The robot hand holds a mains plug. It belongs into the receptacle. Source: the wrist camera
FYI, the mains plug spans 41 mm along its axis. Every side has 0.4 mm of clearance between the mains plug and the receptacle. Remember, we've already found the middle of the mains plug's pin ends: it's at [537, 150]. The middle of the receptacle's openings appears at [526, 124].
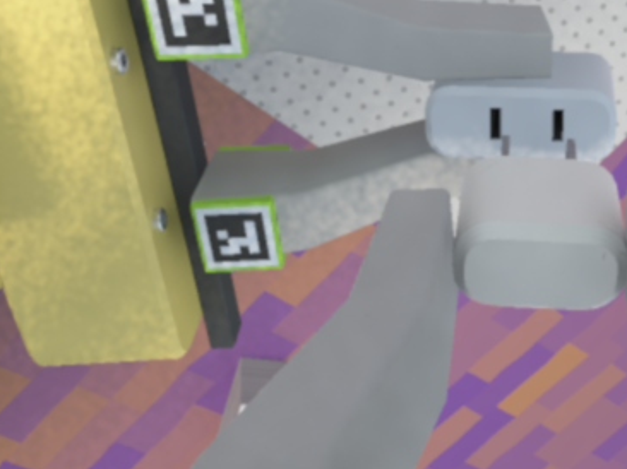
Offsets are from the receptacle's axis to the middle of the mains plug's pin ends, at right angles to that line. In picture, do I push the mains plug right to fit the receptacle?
No
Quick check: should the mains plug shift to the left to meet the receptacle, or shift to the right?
It should shift to the left.
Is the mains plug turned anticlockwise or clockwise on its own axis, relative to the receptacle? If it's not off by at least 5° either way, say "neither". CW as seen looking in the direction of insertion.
neither
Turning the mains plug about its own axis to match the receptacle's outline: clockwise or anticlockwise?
anticlockwise
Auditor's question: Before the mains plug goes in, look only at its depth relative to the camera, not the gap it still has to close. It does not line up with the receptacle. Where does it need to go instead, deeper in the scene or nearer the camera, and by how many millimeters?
Nearer the camera, 2 mm
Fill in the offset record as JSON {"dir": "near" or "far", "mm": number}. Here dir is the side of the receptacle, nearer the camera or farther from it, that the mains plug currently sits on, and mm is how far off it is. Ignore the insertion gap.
{"dir": "far", "mm": 2}
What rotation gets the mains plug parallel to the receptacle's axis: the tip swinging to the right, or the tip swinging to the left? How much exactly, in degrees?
right, 3°
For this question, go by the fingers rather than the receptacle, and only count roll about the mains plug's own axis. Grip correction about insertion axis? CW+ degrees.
-5°
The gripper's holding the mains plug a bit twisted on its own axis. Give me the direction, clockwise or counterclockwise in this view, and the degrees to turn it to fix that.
Counterclockwise, 5°
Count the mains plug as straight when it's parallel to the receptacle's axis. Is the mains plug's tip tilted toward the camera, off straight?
Yes.
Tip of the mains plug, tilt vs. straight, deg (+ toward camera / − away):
2°
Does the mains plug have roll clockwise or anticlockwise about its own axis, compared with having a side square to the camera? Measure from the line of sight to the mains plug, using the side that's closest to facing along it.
clockwise
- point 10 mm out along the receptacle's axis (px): [523, 146]
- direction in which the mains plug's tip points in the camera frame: [0.01, -0.55, 0.84]
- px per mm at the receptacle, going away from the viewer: 4.5
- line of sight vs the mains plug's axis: 28°
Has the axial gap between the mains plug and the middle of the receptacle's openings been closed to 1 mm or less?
no
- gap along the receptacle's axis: 0.006 m
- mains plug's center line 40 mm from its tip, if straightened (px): [527, 263]
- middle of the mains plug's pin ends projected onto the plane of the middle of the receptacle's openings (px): [538, 136]
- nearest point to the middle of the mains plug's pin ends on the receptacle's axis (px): [524, 138]
